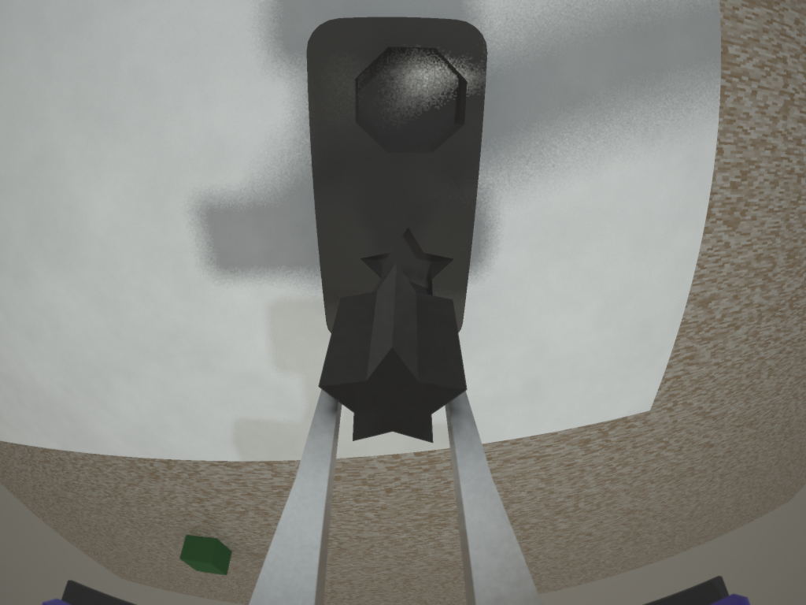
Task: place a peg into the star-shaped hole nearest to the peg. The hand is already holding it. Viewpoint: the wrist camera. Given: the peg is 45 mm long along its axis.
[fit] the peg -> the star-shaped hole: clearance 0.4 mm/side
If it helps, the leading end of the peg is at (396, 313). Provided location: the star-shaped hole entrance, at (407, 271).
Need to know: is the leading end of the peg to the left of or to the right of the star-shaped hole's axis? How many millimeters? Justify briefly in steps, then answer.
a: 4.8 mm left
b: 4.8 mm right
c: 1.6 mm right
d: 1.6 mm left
Leading end at (396, 313), star-shaped hole at (407, 271)
Gap along the axis ≈ 37.8 mm
Pushed straight in, it lands at (395, 263)
Its miss has a component of 10.9 px to the left
Scale that way ≈ 2.26 px/mm
Offset = 10.9 / 2.26 = 4.8 mm
So: a

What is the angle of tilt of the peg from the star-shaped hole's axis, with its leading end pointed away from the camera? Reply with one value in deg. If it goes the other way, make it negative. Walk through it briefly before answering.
If it were straight, the peg would be seen about 35° from end-on
It's seen about 35° from end-on
Its rear end leans 35 - 35 = 0°
So: 0

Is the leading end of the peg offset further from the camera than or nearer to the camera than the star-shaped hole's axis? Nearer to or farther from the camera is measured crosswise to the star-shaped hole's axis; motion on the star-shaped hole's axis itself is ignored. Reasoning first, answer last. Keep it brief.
Leading end at (396, 313), star-shaped hole at (407, 271)
Gap along the axis ≈ 37.8 mm
Pushed straight in, it lands at (395, 263)
Its miss has a component of 8.5 px nearer to the camera
Scale that way ≈ 1.98 px/mm
Offset = 8.5 / 1.98 = 4.3 mm
So: nearer
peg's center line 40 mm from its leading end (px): (392, 393)
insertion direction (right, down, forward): [-0.02, -0.56, 0.83]
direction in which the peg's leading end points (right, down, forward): [0.01, -0.54, 0.84]
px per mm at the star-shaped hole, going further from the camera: 2.0
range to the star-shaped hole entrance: 18.1 cm
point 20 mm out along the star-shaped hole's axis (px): (408, 296)
